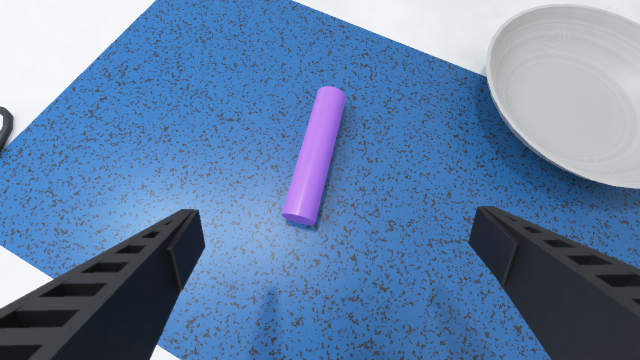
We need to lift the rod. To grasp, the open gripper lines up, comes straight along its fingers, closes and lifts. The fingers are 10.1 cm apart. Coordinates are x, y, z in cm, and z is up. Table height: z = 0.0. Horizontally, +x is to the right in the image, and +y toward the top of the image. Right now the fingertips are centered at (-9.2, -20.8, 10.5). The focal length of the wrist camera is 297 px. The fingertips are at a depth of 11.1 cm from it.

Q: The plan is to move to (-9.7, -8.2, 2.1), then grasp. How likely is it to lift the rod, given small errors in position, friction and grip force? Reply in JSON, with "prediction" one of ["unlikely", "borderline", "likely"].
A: {"prediction": "borderline"}

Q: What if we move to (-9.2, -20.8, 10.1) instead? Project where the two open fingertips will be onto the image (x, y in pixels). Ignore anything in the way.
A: (206, 230) and (466, 227)

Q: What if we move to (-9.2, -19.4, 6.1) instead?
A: (235, 218) and (426, 216)

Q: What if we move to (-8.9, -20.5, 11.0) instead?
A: (207, 216) and (485, 213)

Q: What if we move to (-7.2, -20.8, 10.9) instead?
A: (252, 225) and (530, 222)

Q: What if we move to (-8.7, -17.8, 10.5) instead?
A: (225, 156) and (470, 155)

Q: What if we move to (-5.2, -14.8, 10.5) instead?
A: (311, 95) and (533, 95)

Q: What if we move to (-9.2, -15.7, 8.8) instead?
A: (229, 130) and (435, 130)

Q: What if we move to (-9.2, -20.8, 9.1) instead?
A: (214, 235) and (455, 232)
